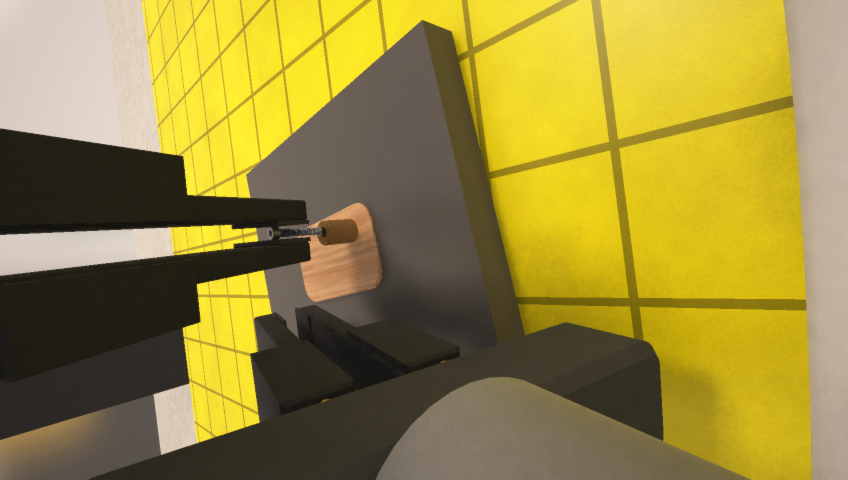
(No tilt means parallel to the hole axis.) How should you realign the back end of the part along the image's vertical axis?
Tilt it down
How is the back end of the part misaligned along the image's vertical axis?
Tilted up
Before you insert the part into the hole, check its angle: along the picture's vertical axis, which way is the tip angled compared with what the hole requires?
Down
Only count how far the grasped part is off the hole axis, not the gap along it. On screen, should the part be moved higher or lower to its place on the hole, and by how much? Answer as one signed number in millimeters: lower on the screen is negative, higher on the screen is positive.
-1.1 mm
